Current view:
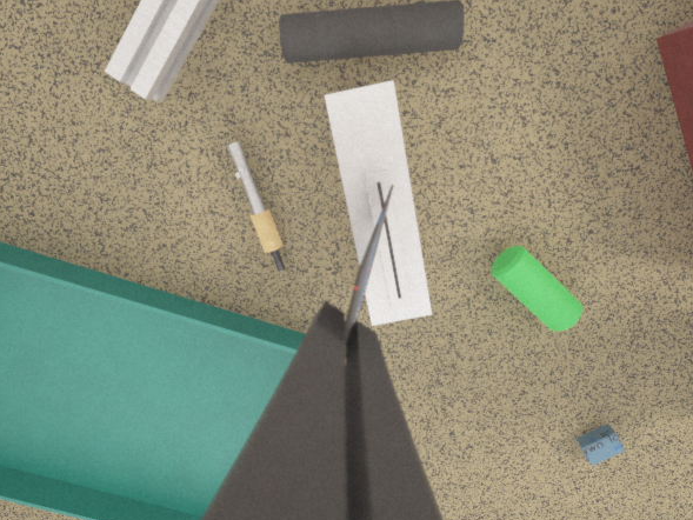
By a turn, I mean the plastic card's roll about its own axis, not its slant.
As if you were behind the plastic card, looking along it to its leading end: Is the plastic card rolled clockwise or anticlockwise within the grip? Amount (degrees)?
anticlockwise, 21 degrees
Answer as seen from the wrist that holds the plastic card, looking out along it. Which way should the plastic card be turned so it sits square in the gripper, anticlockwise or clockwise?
clockwise
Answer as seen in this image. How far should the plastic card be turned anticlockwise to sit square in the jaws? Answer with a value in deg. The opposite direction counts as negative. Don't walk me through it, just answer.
-21
